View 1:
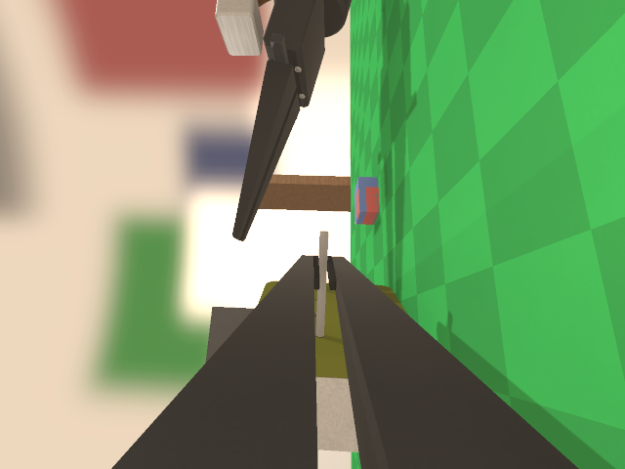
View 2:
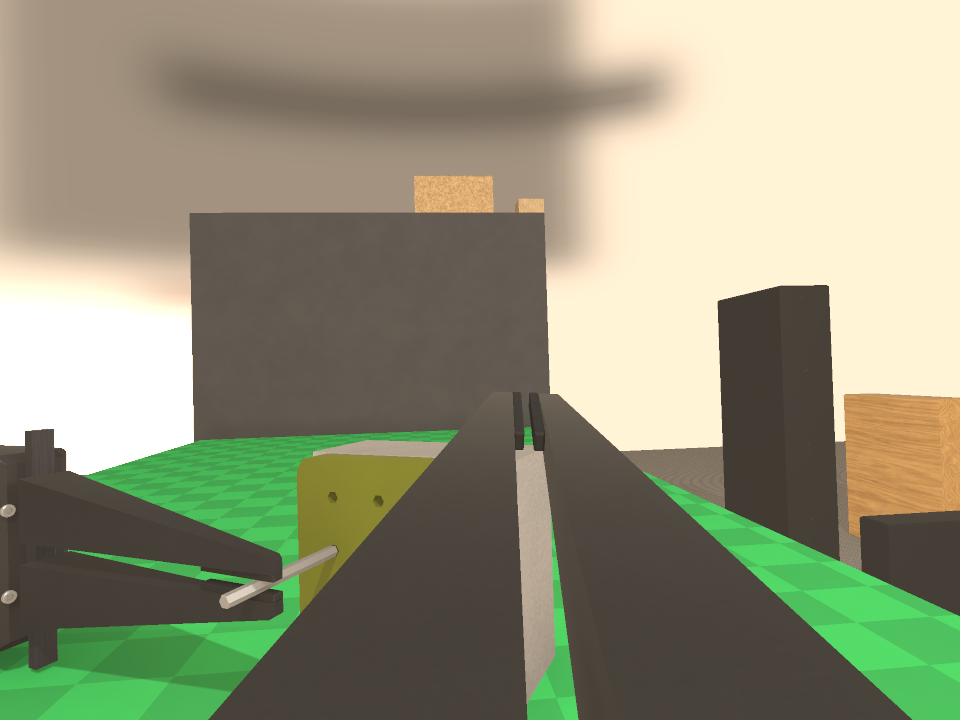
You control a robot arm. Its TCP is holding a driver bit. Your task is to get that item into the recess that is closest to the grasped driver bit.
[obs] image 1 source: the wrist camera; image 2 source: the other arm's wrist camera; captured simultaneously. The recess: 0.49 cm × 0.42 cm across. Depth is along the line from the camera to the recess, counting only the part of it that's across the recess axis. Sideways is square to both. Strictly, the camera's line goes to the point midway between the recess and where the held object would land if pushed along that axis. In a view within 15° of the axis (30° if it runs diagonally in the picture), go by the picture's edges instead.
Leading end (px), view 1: (319,335)
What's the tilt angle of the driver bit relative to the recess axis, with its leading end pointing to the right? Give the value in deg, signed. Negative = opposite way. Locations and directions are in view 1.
0
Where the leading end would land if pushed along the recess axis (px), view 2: (333,550)
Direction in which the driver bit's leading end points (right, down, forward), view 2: [0.41, 0.01, 0.91]
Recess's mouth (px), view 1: (319,335)
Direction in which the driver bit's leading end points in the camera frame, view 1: [-0.02, 0.97, 0.22]
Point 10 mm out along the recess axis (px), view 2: (316,559)
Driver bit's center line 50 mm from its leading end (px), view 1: (324,233)
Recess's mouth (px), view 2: (333,550)
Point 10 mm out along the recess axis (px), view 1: (320,316)
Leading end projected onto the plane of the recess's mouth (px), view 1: (319,335)
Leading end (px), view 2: (333,550)
